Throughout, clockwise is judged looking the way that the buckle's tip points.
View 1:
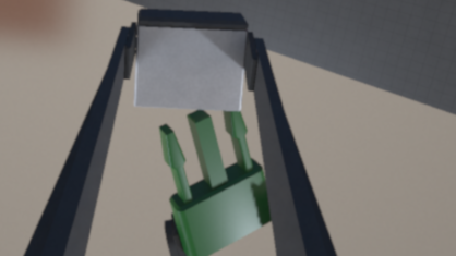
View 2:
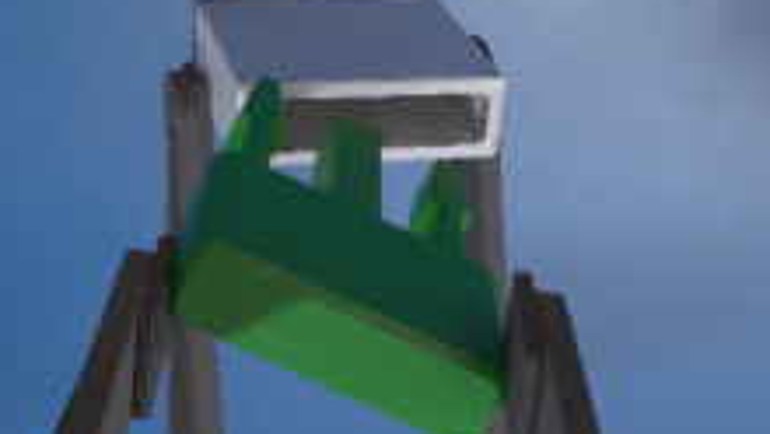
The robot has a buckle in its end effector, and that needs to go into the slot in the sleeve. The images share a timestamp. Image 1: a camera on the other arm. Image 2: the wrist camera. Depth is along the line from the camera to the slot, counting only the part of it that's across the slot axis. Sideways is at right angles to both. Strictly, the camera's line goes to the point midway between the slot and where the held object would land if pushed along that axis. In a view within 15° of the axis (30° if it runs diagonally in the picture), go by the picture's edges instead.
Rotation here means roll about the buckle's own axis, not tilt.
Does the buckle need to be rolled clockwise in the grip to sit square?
no
